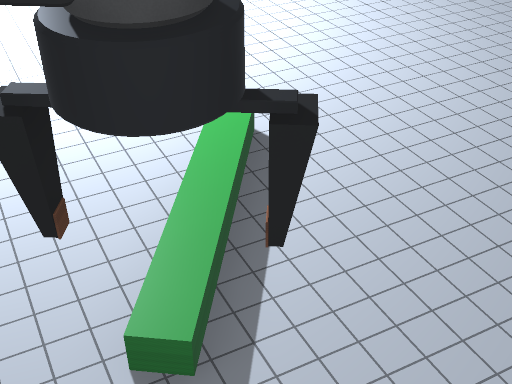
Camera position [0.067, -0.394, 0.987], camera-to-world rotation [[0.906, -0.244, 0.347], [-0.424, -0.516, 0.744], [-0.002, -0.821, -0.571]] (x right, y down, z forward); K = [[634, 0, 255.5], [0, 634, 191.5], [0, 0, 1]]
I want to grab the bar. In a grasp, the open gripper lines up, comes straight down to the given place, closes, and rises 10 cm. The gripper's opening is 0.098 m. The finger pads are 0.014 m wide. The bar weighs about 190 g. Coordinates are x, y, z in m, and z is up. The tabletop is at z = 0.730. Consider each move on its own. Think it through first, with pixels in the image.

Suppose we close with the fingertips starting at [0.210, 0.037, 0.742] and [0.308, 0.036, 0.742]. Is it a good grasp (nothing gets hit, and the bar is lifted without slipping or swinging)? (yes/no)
Open fingertips: [191, 122] and [299, 99]
Their height above the table: 0.012 m
Way in: clear.
The fingers overlap it by 0.014 m from their tips.
They only catch its edge, so the first finger pushes it aside.
Answer: no

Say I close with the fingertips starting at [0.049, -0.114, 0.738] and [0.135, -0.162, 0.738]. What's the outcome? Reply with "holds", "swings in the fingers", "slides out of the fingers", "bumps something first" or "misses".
Open fingertips: [8, 310] and [187, 318]
Their height above the table: 0.008 m
Way in: a finger hits the bar at [188, 287].
Answer: bumps something first
